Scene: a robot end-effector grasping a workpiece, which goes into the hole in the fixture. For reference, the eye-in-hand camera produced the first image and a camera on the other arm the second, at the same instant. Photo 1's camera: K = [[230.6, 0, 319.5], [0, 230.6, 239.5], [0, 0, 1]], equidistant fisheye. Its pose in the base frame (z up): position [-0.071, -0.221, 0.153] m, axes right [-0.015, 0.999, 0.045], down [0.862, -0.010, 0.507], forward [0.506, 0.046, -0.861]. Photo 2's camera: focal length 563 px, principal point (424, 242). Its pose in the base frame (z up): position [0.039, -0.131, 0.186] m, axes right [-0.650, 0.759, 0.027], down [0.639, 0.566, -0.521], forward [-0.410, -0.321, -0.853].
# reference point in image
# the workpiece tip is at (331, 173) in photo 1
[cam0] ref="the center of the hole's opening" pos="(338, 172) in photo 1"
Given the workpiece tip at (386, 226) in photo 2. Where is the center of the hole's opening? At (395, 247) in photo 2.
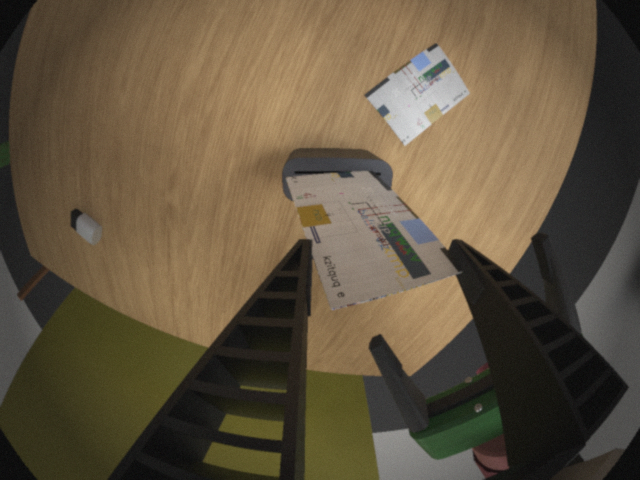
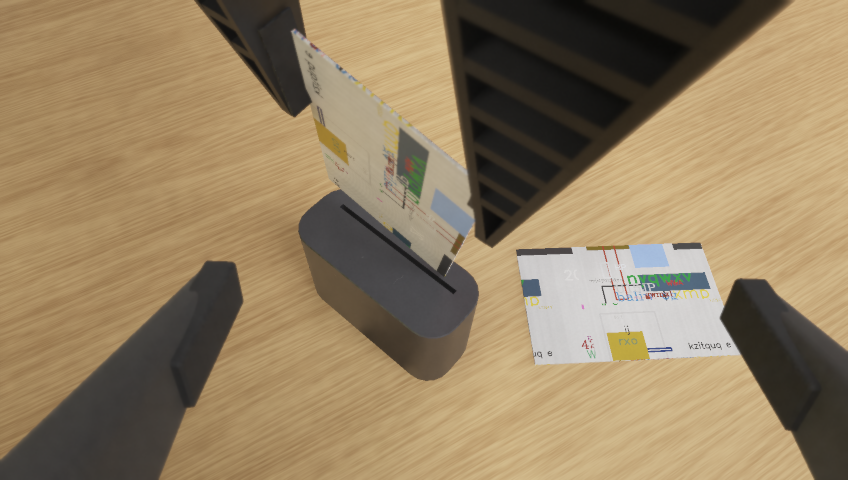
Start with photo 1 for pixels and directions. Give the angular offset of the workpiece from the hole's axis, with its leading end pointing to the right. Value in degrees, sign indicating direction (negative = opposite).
-13

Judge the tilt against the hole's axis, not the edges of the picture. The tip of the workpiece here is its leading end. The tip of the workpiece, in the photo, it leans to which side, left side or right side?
left

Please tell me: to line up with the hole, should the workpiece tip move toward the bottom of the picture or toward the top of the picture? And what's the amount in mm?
down, 1.1 mm

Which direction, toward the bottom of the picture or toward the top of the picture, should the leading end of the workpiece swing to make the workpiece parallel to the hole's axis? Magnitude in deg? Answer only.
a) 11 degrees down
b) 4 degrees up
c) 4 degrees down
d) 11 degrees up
a
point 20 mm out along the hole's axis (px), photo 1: (343, 181)
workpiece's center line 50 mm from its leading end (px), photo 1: (366, 223)
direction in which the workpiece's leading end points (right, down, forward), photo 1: [-0.26, -0.64, 0.72]
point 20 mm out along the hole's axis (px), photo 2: (394, 215)
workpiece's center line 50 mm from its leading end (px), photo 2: (387, 173)
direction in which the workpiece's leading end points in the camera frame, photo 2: [-0.07, 0.25, 0.96]
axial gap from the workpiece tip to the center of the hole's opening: 7.1 mm
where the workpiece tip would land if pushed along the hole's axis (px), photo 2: (386, 237)
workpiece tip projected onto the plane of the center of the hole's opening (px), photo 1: (330, 170)
